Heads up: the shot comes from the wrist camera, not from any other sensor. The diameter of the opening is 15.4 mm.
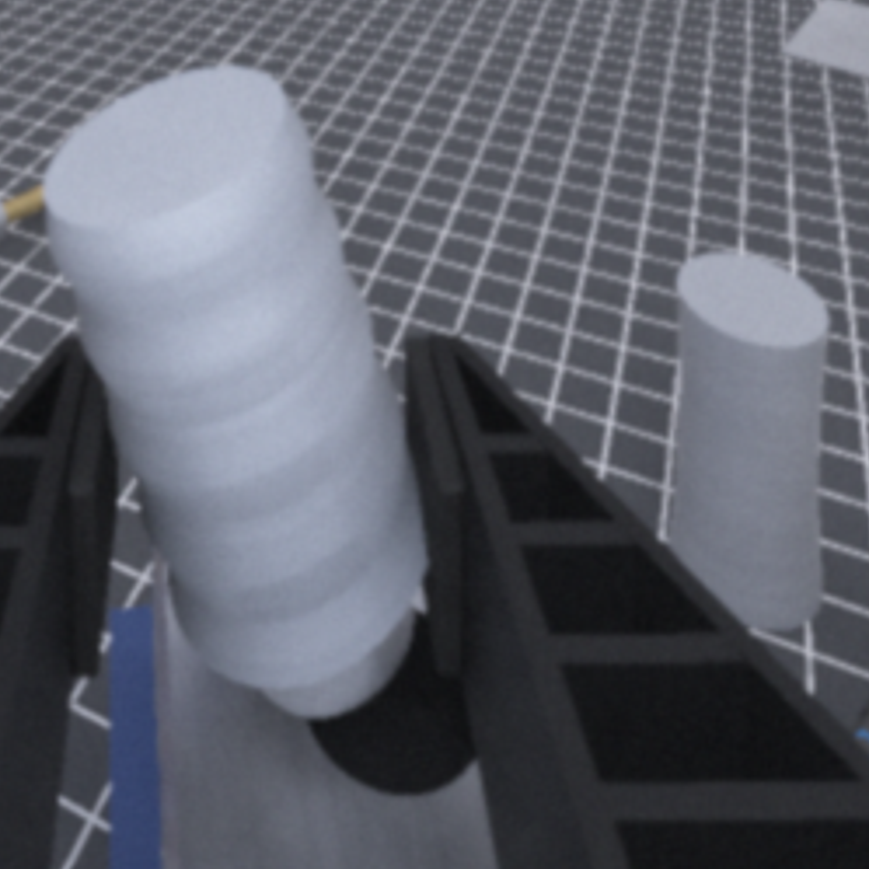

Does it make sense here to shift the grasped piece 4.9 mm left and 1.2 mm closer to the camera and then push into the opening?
Not yet. That move goes the wrong way. Tilt the grasped piece's upper end 18.4° right and 2.6° closer to the camera, pivoting on its leading end. Move the grasped piece 4.9 mm right and 1.2 mm closer to the camera. Then push it straight in.
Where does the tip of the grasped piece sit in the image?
(333, 631)
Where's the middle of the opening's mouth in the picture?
(392, 690)
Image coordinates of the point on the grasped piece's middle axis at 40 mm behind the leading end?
(181, 186)
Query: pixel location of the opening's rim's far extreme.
(390, 602)
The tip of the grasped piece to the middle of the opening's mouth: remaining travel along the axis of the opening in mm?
3.5 mm
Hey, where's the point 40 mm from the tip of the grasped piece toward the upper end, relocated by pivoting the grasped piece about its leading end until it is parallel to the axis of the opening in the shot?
(330, 183)
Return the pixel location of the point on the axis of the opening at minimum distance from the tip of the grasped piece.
(392, 652)
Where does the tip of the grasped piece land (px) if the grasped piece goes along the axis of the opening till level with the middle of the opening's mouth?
(334, 669)
